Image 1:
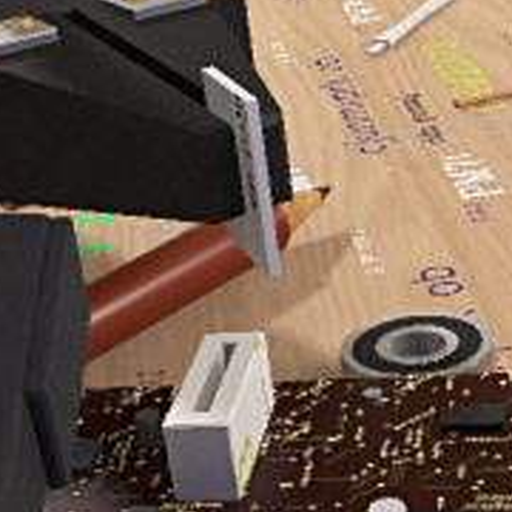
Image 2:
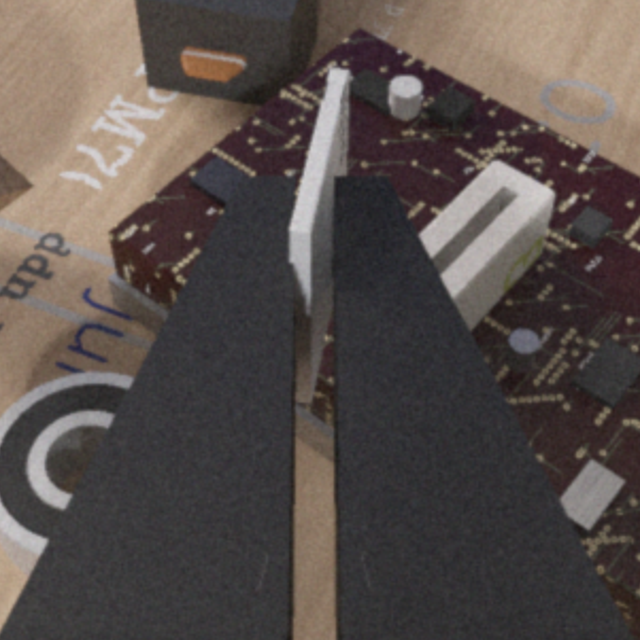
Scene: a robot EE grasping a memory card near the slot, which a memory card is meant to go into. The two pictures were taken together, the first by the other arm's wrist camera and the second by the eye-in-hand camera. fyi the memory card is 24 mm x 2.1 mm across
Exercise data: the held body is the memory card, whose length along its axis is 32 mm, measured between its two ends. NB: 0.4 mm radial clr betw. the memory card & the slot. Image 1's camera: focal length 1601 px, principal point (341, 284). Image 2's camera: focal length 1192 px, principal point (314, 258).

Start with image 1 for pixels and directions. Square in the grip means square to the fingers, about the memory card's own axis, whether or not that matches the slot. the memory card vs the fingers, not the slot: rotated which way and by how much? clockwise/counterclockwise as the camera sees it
clockwise, 10°

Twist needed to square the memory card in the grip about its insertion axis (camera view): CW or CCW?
CCW

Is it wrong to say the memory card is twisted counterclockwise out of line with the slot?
No

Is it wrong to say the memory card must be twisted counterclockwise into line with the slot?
Yes

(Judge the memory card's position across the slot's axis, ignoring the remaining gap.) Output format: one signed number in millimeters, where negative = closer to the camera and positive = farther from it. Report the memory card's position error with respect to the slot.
28

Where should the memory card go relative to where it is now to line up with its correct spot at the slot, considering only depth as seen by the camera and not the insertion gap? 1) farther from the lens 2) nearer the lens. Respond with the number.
2

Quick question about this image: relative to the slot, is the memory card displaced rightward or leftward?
It's displaced rightward.

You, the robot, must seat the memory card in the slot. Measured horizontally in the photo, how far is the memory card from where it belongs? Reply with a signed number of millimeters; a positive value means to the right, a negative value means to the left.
+9 mm
